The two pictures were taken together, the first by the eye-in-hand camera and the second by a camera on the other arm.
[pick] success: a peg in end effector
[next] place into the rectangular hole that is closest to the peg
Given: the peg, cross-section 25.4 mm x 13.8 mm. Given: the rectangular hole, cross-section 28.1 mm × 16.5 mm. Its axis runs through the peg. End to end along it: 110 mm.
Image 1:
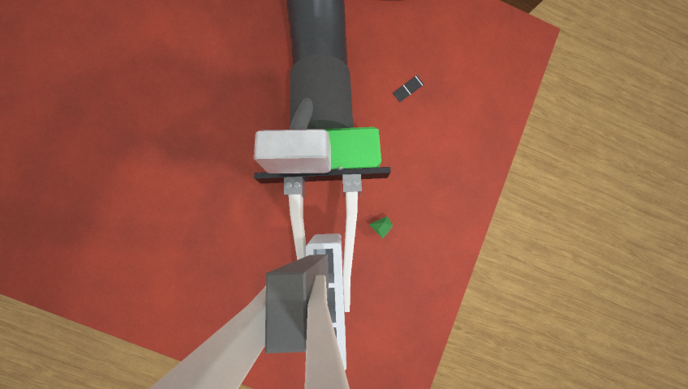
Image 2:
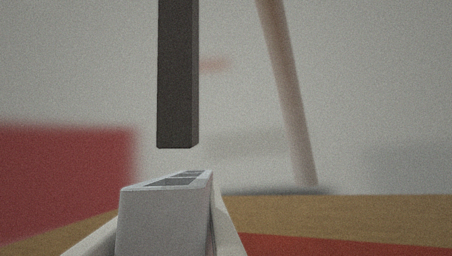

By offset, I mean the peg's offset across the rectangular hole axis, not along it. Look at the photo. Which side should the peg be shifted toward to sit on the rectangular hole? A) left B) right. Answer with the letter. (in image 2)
A

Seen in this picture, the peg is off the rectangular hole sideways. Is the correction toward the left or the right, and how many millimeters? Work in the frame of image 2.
Toward the left, 2.3 mm

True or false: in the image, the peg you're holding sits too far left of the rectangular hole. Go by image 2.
False

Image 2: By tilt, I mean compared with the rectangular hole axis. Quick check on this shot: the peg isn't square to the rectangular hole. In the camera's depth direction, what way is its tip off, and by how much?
Away from the camera, 8.9°
